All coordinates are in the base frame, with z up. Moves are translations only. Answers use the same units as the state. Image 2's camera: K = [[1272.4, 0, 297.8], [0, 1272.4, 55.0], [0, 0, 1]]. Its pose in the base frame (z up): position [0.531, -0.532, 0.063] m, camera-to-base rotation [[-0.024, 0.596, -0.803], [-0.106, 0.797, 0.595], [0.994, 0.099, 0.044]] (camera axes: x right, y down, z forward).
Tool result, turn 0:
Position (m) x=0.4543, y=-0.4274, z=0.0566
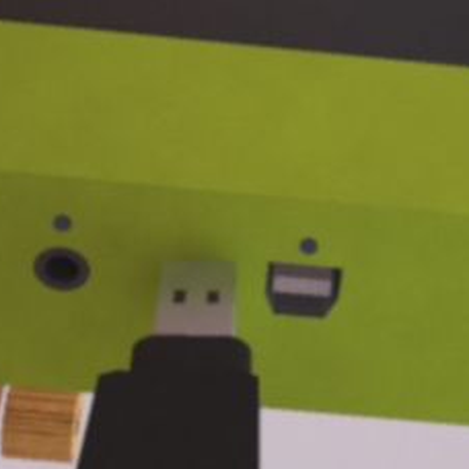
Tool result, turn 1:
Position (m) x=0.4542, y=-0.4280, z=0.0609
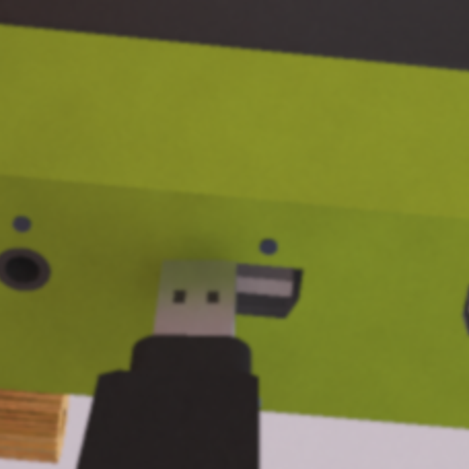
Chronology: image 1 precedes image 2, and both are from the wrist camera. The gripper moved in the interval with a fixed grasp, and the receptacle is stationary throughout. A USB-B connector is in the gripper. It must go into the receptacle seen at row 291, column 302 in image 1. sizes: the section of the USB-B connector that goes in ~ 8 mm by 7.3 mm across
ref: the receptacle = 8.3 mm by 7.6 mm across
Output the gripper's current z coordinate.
0.0609
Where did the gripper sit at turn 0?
x=0.4543, y=-0.4274, z=0.0566
